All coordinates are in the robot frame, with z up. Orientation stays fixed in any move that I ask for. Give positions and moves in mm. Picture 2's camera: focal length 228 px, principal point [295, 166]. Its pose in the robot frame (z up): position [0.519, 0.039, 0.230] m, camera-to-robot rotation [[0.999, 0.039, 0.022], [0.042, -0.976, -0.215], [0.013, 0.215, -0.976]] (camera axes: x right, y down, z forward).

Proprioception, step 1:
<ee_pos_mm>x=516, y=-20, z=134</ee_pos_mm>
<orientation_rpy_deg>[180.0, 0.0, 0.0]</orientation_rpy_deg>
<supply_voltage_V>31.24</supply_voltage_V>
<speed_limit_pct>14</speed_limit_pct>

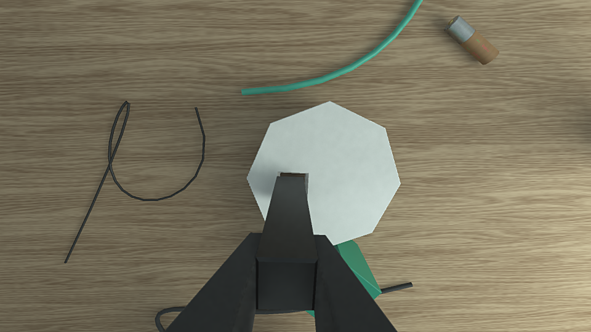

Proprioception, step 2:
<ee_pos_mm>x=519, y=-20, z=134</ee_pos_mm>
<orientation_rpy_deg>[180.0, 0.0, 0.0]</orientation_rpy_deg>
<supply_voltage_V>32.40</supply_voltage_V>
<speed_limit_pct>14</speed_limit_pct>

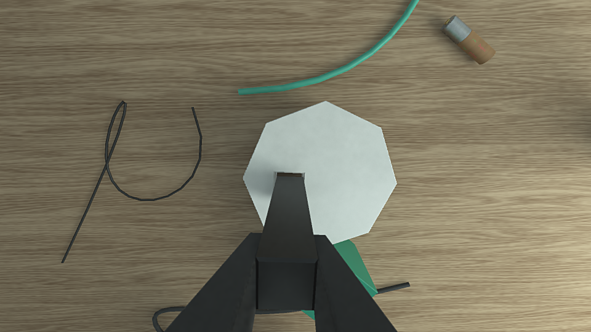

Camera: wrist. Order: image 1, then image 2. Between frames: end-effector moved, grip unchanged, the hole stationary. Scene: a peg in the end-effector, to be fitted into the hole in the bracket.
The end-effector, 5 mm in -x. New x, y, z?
x=514, y=-20, z=134

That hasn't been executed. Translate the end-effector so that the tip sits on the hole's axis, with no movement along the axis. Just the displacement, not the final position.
x=-1, y=1, z=0

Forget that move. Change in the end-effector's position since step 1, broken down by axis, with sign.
x=3, y=0, z=0
